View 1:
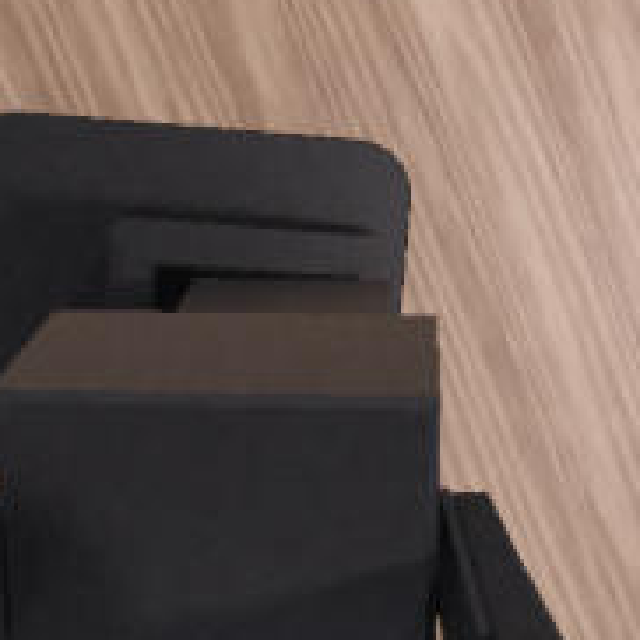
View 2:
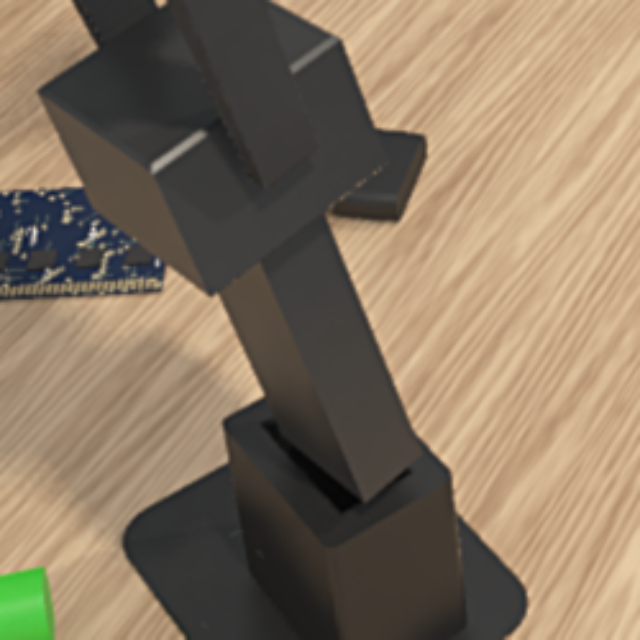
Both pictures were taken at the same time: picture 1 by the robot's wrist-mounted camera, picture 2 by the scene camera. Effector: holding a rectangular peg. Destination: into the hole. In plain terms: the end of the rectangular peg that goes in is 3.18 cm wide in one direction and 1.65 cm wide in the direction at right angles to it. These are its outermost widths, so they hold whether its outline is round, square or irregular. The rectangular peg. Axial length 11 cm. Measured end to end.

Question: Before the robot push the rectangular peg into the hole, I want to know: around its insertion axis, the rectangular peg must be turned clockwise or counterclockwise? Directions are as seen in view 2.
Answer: Clockwise
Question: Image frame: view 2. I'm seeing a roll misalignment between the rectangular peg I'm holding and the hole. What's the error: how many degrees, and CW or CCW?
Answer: 5.0° CCW
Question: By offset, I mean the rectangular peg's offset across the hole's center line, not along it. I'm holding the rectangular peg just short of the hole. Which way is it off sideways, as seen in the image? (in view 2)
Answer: Right.
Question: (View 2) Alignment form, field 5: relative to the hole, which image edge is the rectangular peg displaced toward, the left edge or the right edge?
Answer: Right edge
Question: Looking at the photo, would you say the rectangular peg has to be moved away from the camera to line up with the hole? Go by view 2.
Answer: Yes
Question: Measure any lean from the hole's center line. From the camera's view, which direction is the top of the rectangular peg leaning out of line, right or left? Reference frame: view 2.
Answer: Left
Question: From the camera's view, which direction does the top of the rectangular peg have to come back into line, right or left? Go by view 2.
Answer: Right
